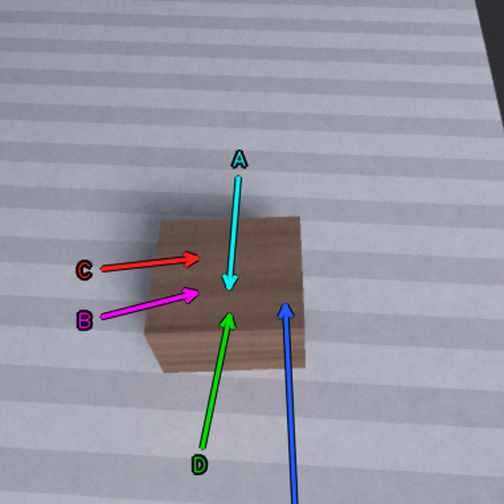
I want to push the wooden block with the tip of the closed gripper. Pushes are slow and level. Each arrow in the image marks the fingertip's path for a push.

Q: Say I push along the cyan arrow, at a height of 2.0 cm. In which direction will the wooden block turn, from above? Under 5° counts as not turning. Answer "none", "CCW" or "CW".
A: none
